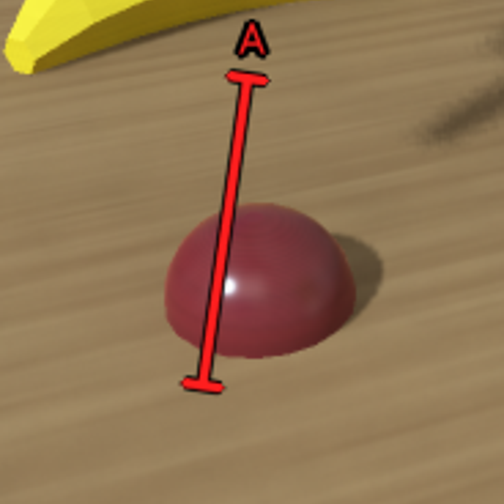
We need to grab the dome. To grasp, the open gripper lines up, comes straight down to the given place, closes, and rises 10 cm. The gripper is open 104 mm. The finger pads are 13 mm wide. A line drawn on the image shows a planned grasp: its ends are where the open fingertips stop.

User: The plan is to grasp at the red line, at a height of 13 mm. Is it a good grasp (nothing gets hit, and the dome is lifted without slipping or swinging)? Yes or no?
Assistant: No
